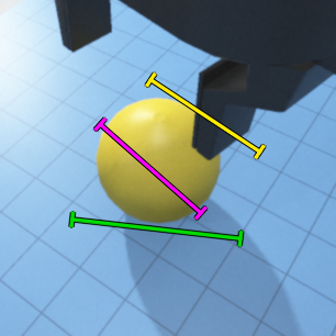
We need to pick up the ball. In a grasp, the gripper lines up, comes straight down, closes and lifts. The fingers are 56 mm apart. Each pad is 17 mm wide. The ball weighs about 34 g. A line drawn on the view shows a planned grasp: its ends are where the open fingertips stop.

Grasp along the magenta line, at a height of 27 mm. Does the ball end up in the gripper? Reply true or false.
true
